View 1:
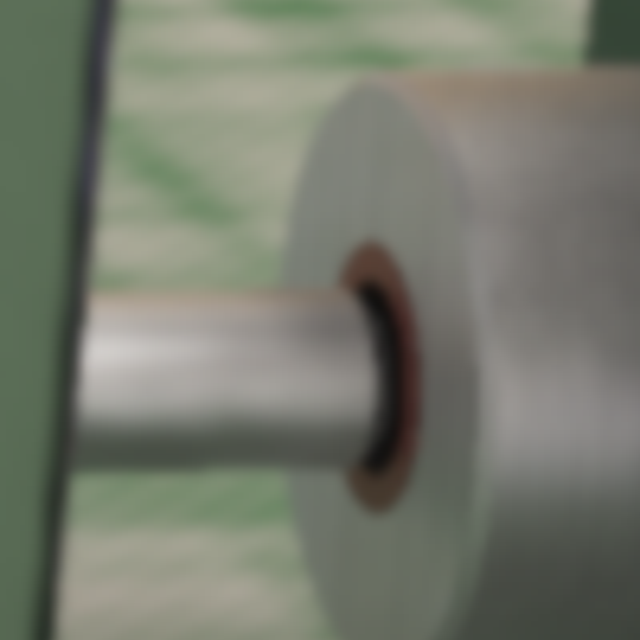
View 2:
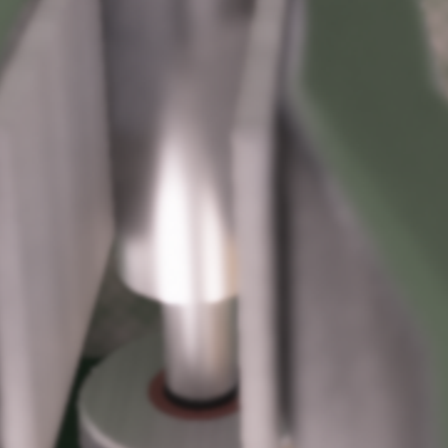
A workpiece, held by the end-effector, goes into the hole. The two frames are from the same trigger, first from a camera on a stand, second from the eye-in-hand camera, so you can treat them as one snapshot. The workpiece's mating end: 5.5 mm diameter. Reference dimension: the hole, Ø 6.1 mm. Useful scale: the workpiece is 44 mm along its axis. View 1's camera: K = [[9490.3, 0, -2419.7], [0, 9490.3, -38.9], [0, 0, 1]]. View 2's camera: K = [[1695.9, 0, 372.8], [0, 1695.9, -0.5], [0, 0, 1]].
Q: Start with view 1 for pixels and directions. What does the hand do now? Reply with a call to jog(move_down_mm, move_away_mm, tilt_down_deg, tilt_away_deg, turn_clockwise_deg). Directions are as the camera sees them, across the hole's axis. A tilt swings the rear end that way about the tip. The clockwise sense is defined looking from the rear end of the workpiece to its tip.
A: jog(0.0, 0.0, 0, 0, 0)

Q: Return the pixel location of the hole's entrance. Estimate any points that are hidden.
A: (374, 378)

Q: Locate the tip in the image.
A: (369, 378)

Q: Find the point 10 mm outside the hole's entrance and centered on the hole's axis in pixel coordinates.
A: (49, 383)

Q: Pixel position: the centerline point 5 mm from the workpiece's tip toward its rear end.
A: (207, 381)

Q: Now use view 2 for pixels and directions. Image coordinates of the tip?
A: (202, 386)

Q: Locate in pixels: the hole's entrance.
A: (202, 388)

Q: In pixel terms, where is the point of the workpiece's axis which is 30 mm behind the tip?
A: (186, 20)

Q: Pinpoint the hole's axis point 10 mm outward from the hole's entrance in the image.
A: (197, 273)

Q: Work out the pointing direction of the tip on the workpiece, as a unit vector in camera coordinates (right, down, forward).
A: [0.00, 0.93, 0.36]

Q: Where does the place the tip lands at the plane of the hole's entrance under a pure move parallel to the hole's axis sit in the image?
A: (202, 388)

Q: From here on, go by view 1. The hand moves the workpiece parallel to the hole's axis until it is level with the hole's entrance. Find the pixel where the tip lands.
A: (374, 378)
